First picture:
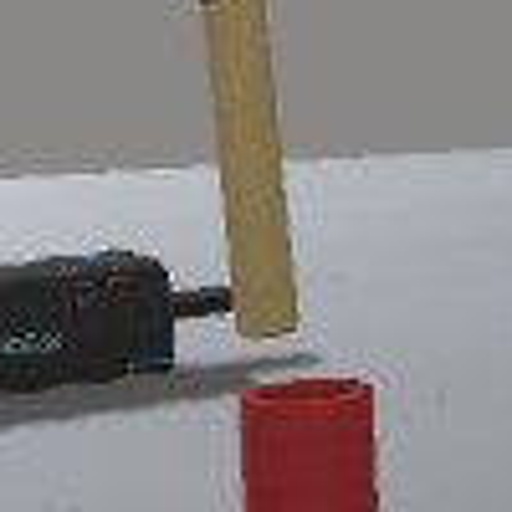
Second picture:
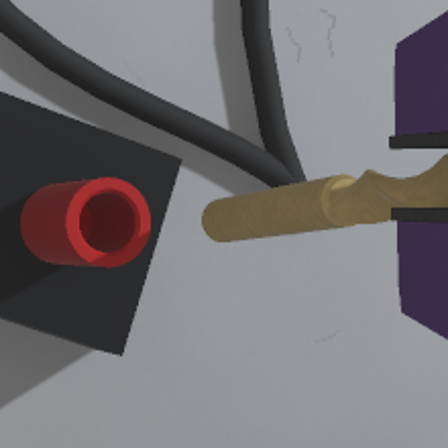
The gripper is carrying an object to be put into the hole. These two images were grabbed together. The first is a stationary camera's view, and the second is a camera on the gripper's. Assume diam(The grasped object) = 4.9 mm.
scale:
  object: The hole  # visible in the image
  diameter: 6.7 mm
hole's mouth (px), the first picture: (305, 391)
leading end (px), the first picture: (268, 333)
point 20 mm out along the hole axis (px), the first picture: (292, 125)
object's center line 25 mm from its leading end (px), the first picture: (234, 17)
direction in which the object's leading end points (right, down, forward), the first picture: [0.09, 0.99, 0.09]
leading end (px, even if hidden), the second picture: (220, 221)
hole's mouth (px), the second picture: (108, 222)
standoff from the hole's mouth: 2 mm
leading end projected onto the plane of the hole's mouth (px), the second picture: (211, 221)
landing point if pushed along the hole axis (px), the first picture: (270, 364)
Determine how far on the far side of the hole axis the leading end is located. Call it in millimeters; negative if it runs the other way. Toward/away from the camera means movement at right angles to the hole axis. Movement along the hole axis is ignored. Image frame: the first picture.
12
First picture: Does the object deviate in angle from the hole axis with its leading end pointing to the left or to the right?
right
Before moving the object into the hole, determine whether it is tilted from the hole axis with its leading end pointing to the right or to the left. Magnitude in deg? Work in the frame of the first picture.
right, 3 degrees
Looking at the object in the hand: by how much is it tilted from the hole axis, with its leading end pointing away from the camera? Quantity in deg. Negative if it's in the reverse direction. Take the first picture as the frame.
1
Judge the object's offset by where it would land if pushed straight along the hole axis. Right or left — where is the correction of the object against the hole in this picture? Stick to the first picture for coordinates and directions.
Right
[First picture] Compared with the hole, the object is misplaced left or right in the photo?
Left
